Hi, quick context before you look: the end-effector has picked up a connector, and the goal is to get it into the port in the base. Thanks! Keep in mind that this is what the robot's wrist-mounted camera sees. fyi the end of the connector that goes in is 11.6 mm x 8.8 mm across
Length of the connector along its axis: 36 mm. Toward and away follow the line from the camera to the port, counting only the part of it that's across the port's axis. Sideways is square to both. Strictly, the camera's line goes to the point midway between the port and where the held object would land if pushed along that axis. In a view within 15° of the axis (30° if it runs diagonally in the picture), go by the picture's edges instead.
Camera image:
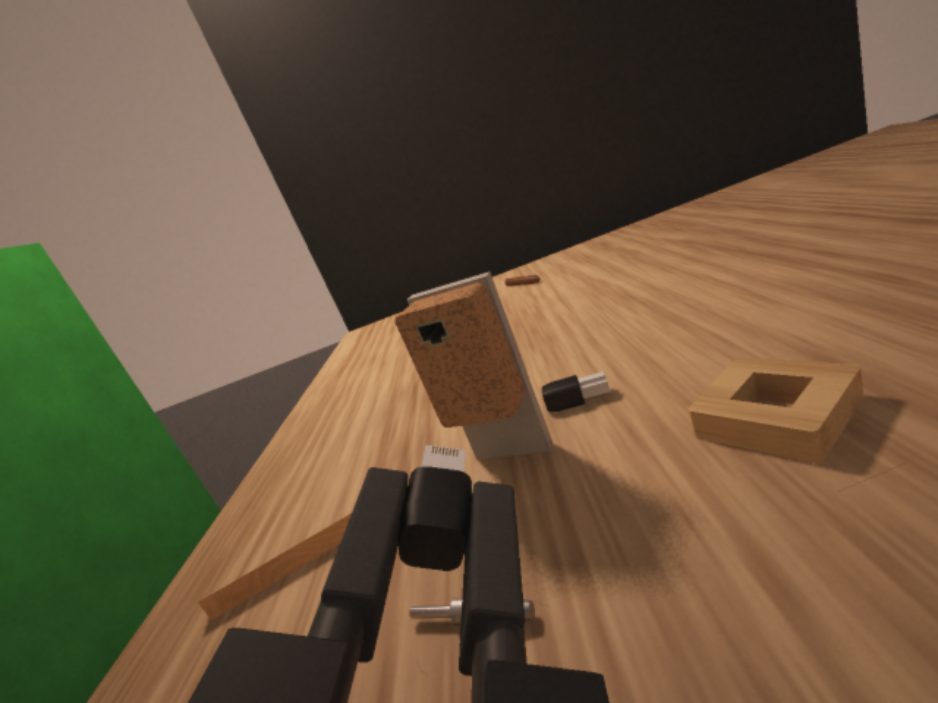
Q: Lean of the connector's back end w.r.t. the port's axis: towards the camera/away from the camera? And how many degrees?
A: 14° towards
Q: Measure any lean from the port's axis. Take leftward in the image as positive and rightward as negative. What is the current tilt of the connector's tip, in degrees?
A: 11°
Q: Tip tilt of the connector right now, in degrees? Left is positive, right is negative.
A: +11°
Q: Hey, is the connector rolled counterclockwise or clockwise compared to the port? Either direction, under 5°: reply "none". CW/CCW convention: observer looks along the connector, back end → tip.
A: clockwise
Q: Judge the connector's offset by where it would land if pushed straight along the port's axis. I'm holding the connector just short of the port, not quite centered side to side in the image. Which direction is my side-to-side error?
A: Rightward.
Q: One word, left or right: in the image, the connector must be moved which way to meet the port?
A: left
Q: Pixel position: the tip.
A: [444, 456]
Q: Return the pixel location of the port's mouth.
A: [432, 331]
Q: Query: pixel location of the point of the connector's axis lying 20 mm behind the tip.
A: [438, 501]
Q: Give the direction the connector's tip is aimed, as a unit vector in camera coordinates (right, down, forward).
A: [0.03, -0.37, 0.93]
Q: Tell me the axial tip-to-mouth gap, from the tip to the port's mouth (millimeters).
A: 70
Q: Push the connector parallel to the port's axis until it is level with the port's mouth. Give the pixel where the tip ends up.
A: [504, 351]
